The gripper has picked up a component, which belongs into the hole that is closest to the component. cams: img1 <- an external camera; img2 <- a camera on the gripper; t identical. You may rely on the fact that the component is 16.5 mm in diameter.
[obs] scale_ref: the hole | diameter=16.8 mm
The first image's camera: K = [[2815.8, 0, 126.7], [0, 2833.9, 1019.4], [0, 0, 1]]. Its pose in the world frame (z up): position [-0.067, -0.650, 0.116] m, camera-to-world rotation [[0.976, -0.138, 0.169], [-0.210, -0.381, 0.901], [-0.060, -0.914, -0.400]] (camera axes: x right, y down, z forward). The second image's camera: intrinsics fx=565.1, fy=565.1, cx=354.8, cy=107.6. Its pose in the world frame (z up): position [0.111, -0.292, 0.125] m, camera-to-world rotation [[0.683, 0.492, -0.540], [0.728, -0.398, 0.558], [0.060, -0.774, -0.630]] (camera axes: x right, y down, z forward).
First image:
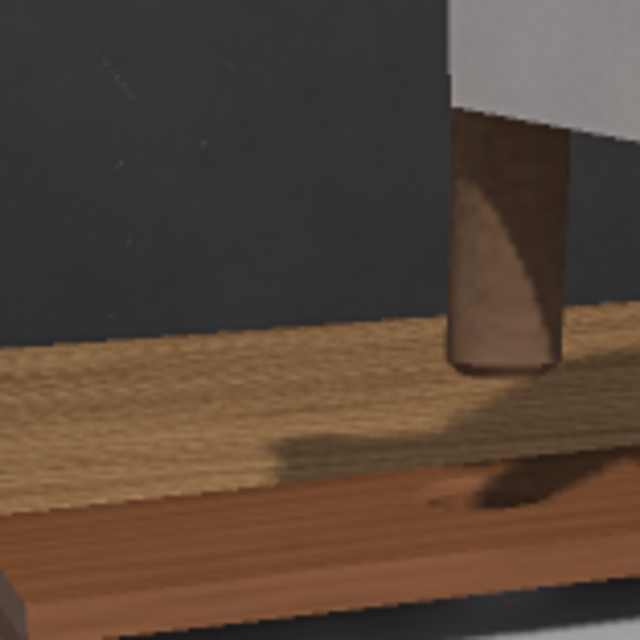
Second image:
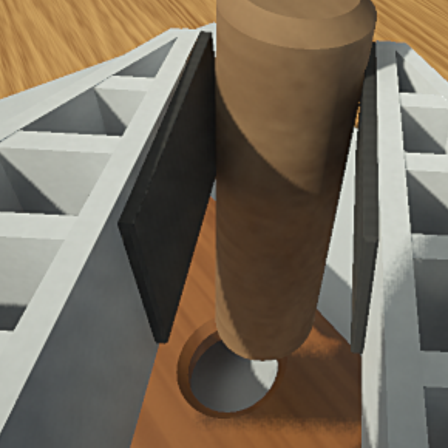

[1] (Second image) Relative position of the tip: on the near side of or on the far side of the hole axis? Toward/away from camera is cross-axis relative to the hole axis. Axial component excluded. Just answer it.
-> near side
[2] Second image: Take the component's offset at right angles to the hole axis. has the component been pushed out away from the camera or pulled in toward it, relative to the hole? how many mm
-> pulled in toward the camera, 2.0 mm
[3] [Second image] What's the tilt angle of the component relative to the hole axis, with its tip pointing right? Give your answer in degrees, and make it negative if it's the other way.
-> -5
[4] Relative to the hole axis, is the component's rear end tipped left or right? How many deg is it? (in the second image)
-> 5° right
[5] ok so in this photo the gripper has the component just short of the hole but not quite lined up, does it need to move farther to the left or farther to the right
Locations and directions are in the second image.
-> farther to the left
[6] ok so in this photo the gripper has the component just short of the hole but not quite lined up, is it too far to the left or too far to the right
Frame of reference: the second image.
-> too far to the right
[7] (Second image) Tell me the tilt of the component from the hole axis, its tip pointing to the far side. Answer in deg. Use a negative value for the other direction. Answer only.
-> 2
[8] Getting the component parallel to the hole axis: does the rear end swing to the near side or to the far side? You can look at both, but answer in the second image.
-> far side
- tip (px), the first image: (502, 373)
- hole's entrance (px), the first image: (482, 493)
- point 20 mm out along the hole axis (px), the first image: (480, 351)
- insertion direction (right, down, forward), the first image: [0.06, 0.91, 0.40]
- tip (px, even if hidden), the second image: (265, 319)
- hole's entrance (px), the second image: (232, 361)
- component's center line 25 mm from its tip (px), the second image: (274, 227)
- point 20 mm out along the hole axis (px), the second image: (223, 302)
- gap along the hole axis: 15.7 mm
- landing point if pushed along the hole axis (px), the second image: (268, 364)
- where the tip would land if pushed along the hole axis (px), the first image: (503, 482)
